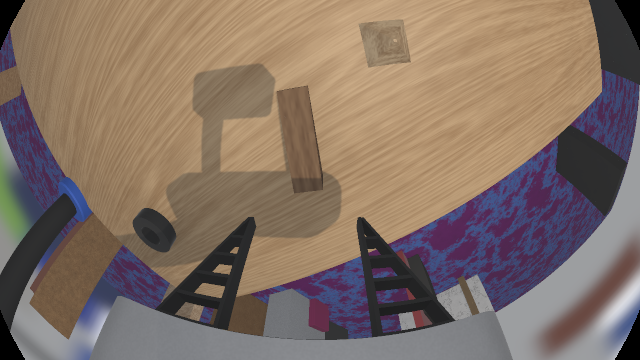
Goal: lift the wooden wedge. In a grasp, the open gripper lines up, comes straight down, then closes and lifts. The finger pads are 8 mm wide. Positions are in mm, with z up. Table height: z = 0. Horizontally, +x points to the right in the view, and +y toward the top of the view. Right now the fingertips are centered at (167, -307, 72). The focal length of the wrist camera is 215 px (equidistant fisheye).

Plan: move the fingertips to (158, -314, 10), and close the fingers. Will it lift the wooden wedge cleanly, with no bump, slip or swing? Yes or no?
Yes

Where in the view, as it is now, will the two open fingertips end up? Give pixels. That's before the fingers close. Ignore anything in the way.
(264, 177) and (335, 176)
